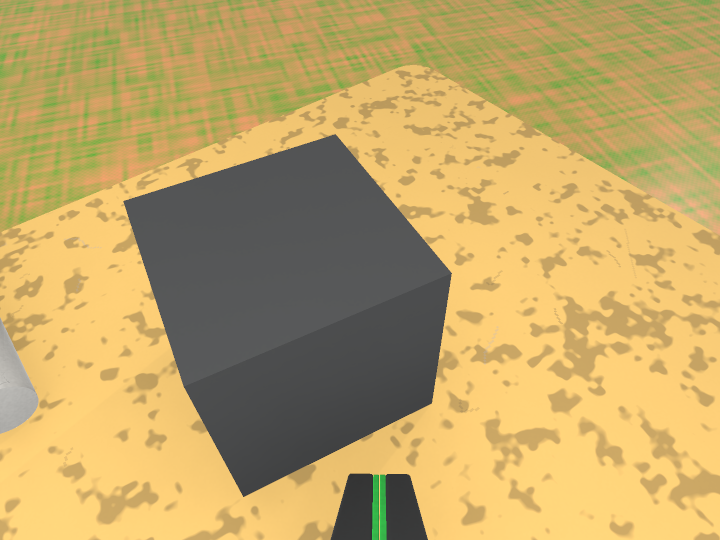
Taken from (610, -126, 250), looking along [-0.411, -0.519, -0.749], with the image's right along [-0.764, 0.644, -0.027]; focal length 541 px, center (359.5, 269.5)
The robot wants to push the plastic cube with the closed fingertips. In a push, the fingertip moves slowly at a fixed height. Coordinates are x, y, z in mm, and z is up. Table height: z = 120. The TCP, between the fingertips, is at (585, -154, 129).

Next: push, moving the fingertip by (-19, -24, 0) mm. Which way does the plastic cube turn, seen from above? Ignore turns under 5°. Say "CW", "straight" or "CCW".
CCW

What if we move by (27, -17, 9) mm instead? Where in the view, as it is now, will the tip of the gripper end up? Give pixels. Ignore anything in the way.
(220, 518)

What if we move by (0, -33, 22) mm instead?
(278, 358)

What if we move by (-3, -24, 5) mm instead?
(321, 415)
